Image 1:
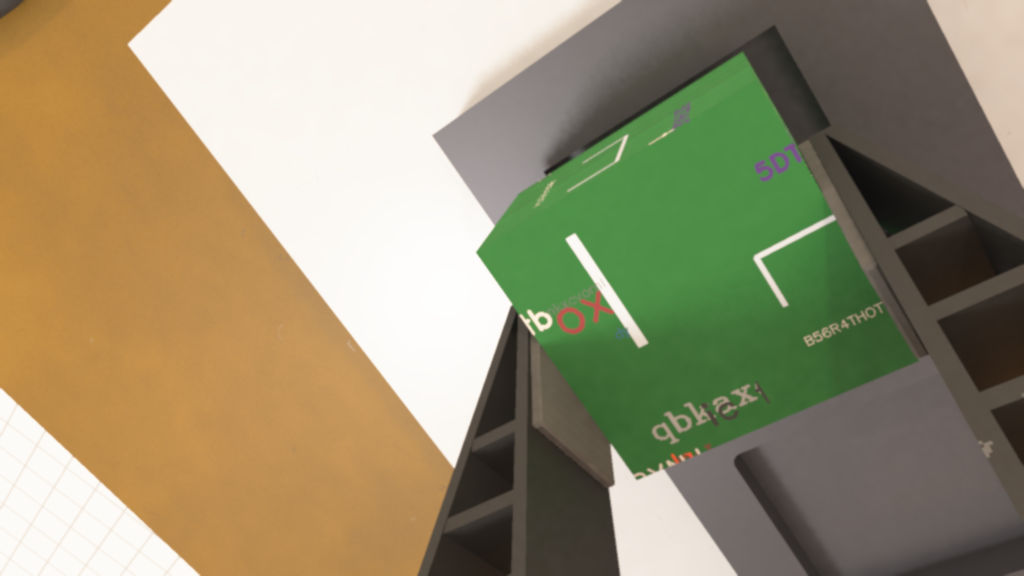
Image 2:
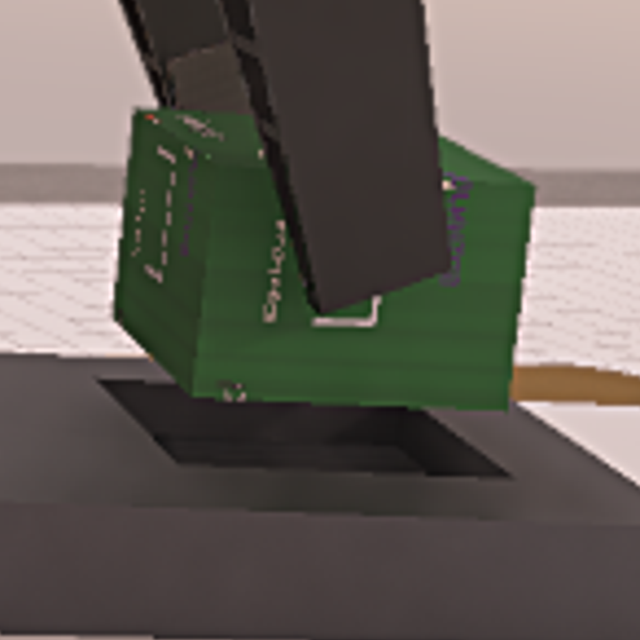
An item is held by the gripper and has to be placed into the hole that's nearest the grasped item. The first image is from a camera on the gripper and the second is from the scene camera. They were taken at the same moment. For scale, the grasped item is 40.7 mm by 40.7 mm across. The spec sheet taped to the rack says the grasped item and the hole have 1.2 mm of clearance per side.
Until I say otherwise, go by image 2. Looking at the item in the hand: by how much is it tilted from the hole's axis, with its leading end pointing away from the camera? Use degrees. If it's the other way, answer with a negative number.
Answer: 0.7

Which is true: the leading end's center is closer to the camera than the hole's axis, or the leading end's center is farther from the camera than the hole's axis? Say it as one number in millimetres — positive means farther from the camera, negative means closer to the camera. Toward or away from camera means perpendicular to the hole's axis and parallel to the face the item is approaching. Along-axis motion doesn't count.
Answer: 4.5

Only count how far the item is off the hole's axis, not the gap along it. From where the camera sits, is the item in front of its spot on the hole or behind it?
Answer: behind

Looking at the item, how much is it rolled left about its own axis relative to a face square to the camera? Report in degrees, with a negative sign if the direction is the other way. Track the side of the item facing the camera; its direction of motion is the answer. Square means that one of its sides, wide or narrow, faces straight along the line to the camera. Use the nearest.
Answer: -18.9

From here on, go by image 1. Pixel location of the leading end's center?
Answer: [690, 233]

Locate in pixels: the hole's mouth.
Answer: [718, 212]

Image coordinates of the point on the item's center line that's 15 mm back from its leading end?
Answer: [689, 266]

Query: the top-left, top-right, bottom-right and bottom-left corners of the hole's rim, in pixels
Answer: [543, 171], [774, 24], [904, 255], [672, 365]

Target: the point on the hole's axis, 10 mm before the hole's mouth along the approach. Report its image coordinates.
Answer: [719, 231]

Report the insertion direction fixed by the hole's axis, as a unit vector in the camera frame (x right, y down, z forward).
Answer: [0.22, -0.39, 0.89]

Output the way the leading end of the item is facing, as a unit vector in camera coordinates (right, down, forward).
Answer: [0.21, -0.39, 0.90]

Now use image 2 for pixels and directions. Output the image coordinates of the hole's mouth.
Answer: [297, 426]

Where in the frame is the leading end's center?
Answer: [301, 363]

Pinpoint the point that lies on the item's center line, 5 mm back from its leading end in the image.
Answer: [306, 324]

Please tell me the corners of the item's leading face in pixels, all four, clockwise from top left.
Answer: [110, 317], [399, 332], [507, 411], [191, 397]

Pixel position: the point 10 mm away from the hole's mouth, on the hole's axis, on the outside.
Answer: [305, 349]

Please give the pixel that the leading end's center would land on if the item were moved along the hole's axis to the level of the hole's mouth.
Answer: [295, 418]

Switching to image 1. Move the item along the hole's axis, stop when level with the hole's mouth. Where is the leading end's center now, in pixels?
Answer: [691, 219]
